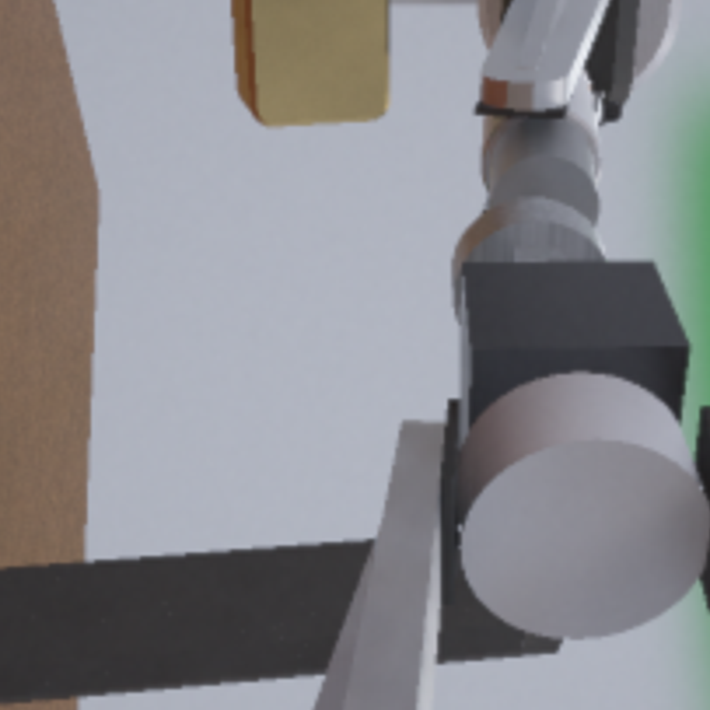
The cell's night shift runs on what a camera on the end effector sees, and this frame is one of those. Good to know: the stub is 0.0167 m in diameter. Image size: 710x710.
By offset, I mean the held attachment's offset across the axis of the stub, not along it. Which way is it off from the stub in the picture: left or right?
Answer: Left
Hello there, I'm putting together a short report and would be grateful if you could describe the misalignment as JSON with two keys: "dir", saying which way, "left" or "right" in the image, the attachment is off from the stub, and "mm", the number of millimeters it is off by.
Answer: {"dir": "left", "mm": 3}
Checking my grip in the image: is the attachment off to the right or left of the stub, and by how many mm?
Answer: Left, 3 mm
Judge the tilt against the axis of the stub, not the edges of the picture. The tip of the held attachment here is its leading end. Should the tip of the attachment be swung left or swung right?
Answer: It should be swung right.
